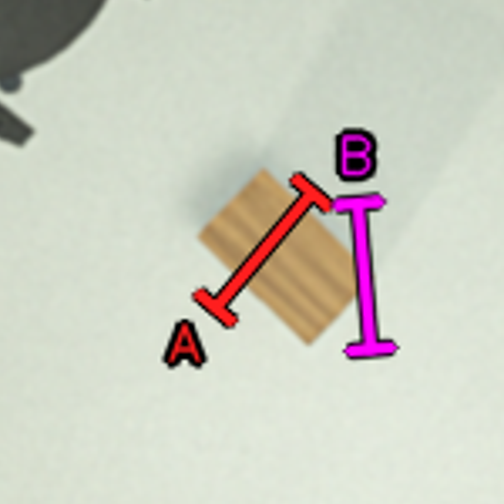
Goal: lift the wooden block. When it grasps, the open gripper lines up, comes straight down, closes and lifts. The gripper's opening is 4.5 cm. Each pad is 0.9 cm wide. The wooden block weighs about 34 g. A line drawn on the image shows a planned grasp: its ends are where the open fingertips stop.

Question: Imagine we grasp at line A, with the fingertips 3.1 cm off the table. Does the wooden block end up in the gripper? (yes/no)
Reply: yes
